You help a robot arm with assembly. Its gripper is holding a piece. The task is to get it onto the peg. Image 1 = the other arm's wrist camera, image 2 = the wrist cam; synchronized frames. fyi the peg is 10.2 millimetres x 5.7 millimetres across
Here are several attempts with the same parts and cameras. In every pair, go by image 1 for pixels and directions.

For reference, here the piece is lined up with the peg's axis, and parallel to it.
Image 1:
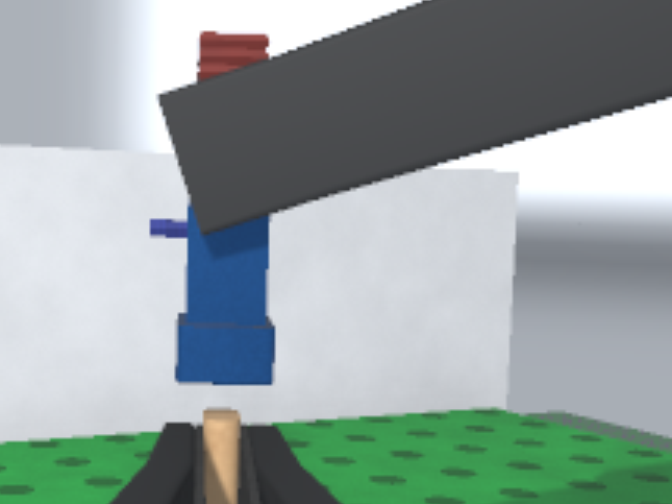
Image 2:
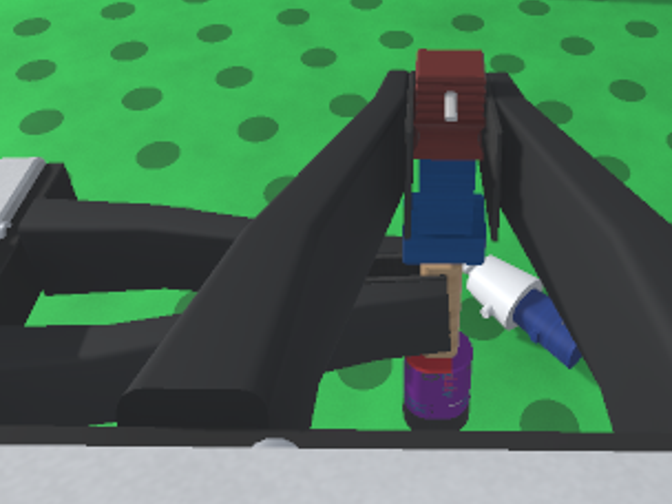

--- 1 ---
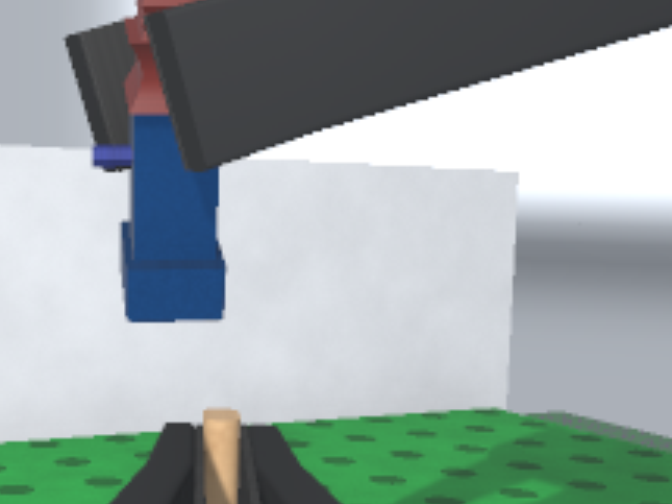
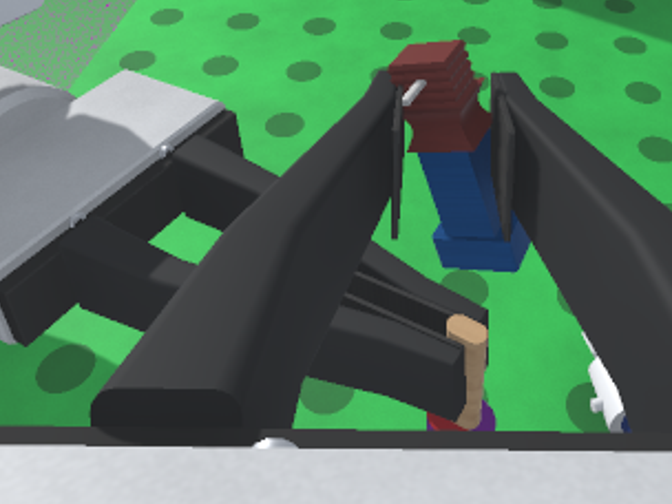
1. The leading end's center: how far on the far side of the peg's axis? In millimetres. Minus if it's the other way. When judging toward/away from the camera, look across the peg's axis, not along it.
0
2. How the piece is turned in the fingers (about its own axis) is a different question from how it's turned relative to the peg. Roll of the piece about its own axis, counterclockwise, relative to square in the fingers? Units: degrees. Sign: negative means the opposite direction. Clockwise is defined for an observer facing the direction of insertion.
-25
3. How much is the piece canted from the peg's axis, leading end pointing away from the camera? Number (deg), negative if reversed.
21
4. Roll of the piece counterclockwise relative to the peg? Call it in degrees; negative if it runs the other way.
6
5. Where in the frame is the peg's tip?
x=221, y=414
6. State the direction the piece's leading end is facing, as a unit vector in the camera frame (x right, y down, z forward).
[-0.03, 0.90, 0.44]

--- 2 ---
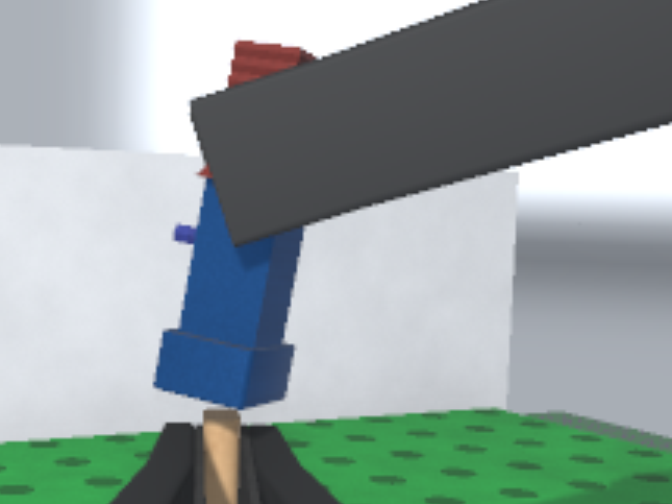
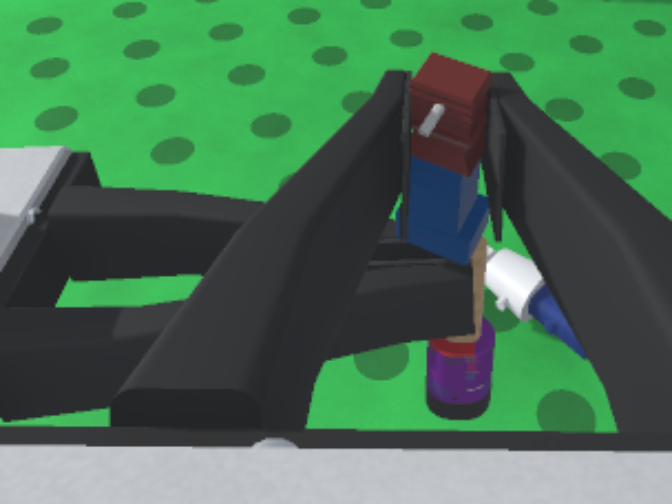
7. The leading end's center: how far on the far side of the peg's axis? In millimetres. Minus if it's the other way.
-6
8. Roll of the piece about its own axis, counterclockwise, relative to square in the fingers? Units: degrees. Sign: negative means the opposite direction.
-25
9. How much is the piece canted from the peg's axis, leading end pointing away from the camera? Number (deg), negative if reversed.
-1
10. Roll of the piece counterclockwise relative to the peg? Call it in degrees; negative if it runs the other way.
-25
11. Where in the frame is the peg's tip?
x=221, y=414
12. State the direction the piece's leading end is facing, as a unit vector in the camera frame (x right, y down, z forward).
[-0.18, 0.98, 0.09]

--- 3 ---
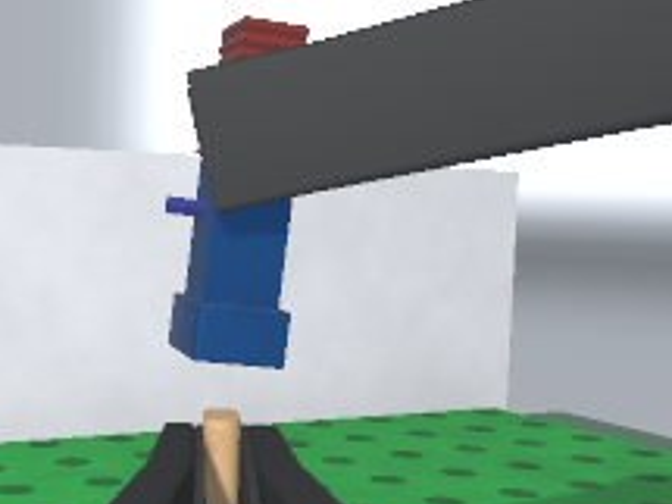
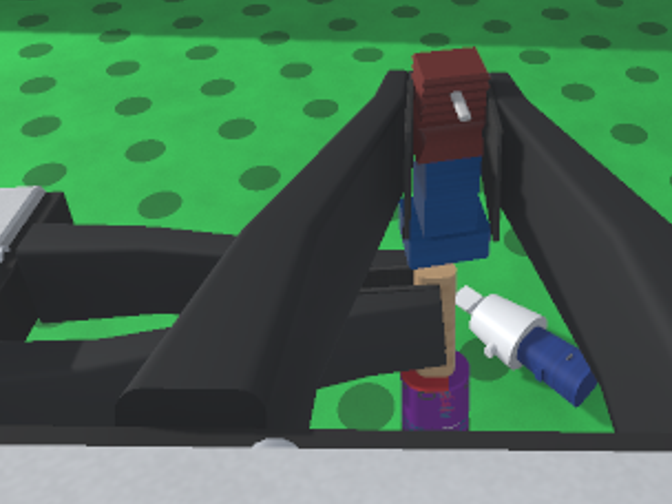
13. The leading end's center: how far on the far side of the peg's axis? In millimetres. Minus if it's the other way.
2
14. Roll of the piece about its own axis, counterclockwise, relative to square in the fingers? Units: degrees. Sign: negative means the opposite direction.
13
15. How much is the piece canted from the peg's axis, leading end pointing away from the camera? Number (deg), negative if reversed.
-2
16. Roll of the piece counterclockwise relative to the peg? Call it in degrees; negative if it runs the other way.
13
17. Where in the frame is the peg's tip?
x=221, y=414
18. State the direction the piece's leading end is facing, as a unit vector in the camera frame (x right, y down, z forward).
[-0.12, 0.99, 0.07]
